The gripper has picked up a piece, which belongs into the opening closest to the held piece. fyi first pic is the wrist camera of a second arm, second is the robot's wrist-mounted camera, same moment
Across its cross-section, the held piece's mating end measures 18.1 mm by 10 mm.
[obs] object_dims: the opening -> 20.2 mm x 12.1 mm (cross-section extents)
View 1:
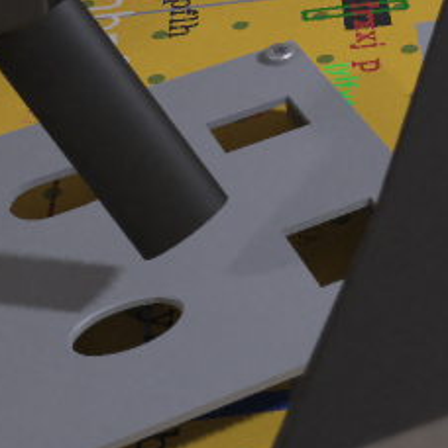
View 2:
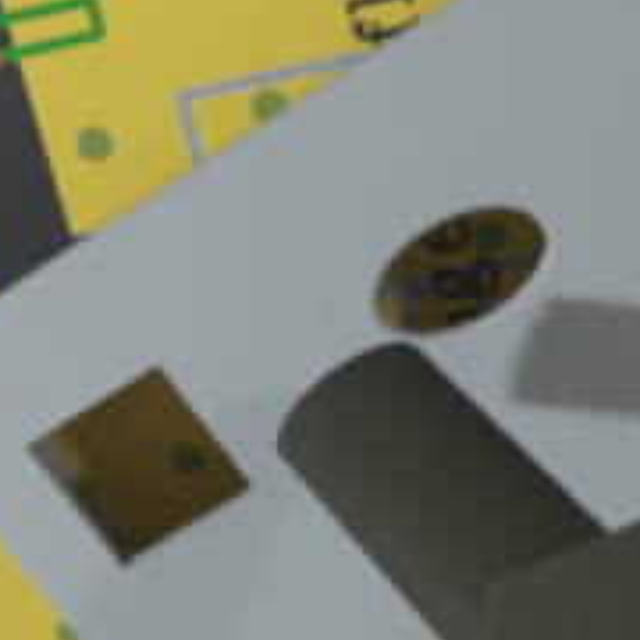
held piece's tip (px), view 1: x=186, y=228
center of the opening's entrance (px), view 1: x=126, y=324
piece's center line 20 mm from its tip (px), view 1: x=119, y=139
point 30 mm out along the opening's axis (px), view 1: x=98, y=186
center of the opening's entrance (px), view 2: x=461, y=274
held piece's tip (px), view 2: x=349, y=402
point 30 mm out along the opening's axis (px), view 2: x=460, y=398
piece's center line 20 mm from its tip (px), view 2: x=447, y=504
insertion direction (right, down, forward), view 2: [0.10, -0.40, 0.91]
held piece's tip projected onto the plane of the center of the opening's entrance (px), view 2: x=356, y=339
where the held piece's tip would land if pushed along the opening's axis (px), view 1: x=198, y=296
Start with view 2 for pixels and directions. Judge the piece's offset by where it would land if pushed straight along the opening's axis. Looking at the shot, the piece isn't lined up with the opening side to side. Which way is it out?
Left
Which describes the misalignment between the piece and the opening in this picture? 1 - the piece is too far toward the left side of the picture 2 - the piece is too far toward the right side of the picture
1
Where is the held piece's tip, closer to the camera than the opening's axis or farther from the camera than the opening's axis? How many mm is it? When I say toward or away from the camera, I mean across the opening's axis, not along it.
8.4 mm farther
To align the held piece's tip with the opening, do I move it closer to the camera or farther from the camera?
closer
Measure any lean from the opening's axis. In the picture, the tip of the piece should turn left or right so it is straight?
right
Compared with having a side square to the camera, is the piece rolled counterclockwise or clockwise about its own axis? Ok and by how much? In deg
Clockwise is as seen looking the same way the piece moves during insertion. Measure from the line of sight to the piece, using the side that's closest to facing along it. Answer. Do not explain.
10° clockwise
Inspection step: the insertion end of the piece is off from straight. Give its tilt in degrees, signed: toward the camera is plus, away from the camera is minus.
6°
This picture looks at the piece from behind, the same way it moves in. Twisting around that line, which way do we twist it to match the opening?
Counterclockwise.
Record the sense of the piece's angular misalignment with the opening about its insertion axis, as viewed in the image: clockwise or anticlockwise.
clockwise
